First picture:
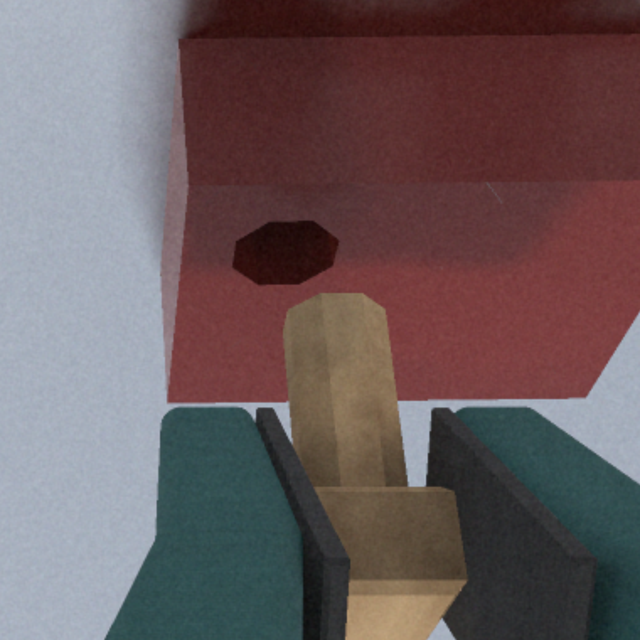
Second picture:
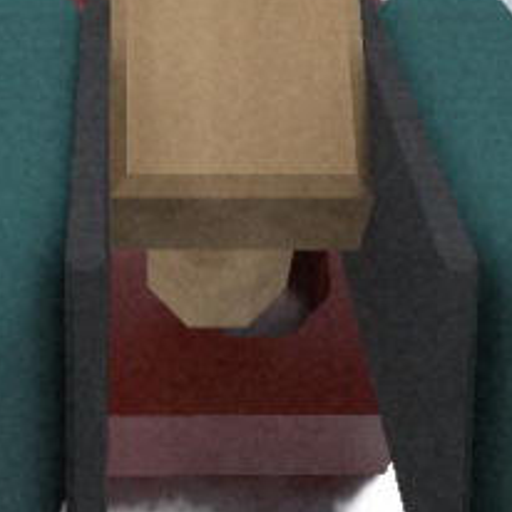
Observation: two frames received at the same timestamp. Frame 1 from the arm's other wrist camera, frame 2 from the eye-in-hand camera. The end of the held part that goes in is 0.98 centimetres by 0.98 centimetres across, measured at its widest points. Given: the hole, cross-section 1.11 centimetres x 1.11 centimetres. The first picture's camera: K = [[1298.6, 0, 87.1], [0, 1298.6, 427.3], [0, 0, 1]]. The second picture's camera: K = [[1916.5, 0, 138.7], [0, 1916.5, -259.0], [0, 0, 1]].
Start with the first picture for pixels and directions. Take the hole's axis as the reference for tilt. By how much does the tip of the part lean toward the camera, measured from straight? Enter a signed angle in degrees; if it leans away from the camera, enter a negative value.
2°
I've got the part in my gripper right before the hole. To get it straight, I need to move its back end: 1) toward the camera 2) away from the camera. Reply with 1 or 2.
1
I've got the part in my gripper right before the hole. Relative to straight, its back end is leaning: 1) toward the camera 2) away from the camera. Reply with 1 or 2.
2
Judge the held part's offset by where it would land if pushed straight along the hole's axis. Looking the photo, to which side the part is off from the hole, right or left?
Right
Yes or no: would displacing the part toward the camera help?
No
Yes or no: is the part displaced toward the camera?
Yes
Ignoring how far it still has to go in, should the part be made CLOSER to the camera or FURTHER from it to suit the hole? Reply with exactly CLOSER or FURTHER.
FURTHER
